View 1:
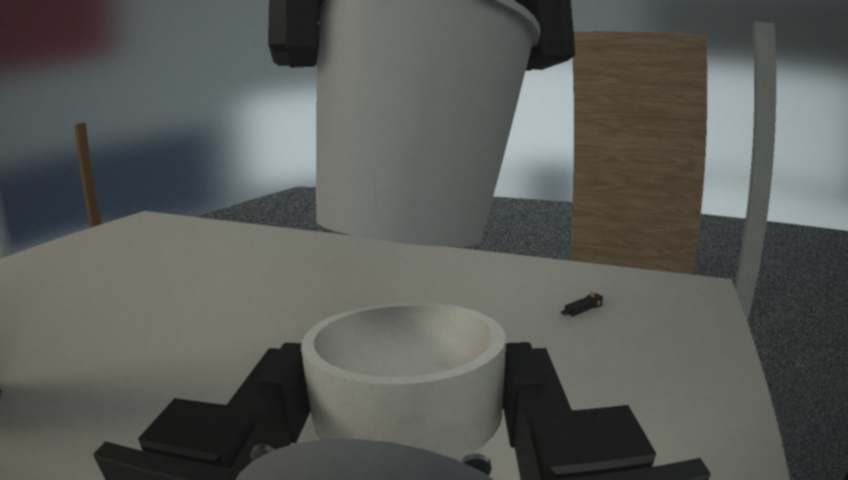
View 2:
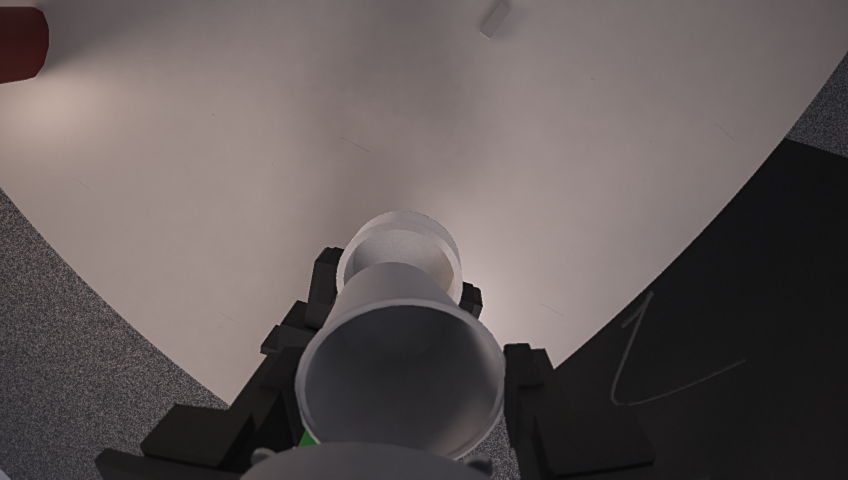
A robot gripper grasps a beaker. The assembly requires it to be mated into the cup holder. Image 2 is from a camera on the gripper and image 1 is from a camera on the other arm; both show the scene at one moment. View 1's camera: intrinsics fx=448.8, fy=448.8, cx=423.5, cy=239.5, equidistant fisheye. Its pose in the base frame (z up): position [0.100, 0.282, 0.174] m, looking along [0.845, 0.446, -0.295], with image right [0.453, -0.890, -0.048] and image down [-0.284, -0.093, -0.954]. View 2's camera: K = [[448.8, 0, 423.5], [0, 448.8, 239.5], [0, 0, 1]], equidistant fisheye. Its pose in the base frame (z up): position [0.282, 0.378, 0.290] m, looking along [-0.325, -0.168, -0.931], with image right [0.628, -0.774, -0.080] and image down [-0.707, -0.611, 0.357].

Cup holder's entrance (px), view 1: (403, 335)
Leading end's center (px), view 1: (399, 229)
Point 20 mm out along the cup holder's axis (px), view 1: (399, 266)
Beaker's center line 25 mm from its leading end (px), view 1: (411, 134)
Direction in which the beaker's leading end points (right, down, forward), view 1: [-0.13, 0.98, 0.15]
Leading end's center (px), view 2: (391, 315)
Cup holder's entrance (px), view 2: (398, 284)
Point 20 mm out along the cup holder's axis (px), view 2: (394, 301)
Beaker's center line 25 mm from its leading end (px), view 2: (395, 345)
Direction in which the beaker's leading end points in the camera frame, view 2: [-0.13, -0.25, 0.96]
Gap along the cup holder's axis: 30.3 mm
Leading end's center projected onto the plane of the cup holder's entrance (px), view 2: (398, 287)
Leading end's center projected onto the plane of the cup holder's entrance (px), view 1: (403, 336)
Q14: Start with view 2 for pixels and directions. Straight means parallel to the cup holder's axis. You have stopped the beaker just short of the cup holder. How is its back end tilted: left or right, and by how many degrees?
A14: Right, 9.1°
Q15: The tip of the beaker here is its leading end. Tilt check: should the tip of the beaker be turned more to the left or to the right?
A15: right
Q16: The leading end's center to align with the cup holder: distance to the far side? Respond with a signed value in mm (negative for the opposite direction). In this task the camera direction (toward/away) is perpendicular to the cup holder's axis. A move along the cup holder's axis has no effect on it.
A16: -1.4
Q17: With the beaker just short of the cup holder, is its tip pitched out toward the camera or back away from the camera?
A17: Back away from the camera
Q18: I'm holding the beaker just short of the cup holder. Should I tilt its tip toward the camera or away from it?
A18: Toward the camera.
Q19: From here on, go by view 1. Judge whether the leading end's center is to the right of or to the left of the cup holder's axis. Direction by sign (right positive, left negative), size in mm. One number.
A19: 0.2
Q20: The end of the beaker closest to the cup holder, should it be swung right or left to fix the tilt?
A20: It should be swung right.
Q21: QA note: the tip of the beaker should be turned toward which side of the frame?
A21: Right
